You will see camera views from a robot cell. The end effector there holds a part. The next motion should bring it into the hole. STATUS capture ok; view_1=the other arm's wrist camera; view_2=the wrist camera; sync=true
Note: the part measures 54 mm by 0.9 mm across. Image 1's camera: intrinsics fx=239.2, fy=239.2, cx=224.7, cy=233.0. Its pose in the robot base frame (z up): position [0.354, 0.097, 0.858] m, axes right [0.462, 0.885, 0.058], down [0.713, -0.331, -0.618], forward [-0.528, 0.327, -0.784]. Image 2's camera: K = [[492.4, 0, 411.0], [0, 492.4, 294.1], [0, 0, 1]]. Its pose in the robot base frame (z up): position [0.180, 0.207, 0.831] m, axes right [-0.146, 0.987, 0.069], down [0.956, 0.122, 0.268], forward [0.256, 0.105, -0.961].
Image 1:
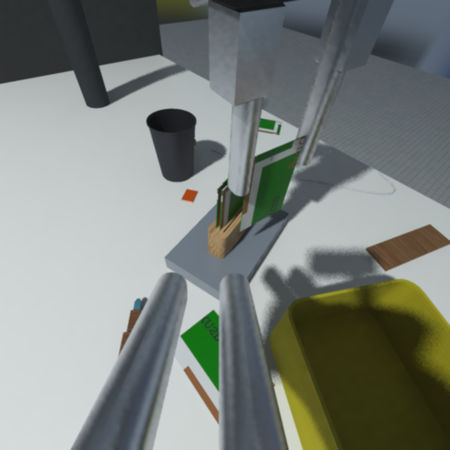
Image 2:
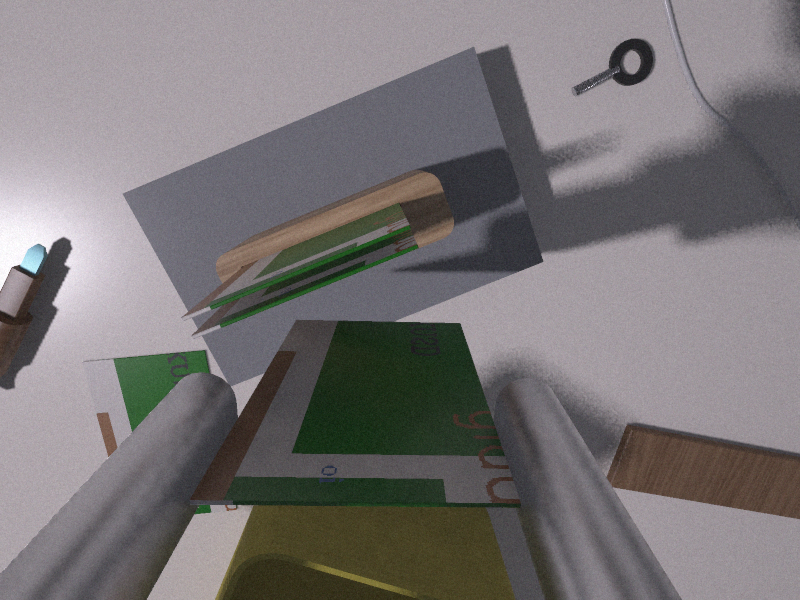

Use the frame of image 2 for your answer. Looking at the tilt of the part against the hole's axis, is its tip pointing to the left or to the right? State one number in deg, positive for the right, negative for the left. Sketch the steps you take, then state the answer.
Tip at (378, 322)
50 mm back along its center line: (369, 396)
If it were straight, that would be at (379, 391)
The difference has a component of 9.1 px to the left
At about 4.29 px/mm, that's 9.1 / 4.29 = 2.1 mm
Its rear end leans asin(2.1 / 50) = 2° that way, so its tip points to the right
So: +2
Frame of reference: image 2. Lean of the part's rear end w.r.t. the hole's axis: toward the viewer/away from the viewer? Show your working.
If it were straight, the part would be seen about 19° from end-on
It's seen about 20° from end-on
Its rear end leans 20 - 19 = 1° away from the viewer, so its tip points toward the viewer
So: Away
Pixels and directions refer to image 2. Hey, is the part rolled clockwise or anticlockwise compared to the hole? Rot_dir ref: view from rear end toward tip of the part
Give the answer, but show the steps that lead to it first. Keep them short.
Across its tip, its midline runs from (300, 320) to (456, 324)
Matched to the hole, that would run from (308, 349) to (451, 294)
So it's rolled about 23° clockwise
So: Clockwise
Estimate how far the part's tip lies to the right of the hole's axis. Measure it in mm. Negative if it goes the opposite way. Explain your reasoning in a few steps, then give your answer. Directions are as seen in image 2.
Tip at (378, 322), hole at (332, 262)
Gap along the axis ≈ 2.5 mm
Pushed straight in, it lands at (378, 320)
Its miss has a component of 54.2 px to the right
Scale that way ≈ 3.06 px/mm
Offset = 54.2 / 3.06 = 17.7 mm
So: +17.7
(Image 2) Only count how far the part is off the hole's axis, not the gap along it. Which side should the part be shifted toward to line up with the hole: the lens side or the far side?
the lens side
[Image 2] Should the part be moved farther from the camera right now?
No
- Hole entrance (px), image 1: (237, 215)
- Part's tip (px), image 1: (260, 220)
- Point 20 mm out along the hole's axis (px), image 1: (239, 201)
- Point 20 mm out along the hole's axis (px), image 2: (326, 277)
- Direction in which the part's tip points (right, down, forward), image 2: [-0.02, -0.29, 0.96]
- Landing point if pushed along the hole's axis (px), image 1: (260, 221)
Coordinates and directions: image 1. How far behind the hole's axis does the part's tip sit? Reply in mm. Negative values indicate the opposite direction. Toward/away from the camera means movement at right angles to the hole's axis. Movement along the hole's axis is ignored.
-2.4
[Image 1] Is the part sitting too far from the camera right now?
No
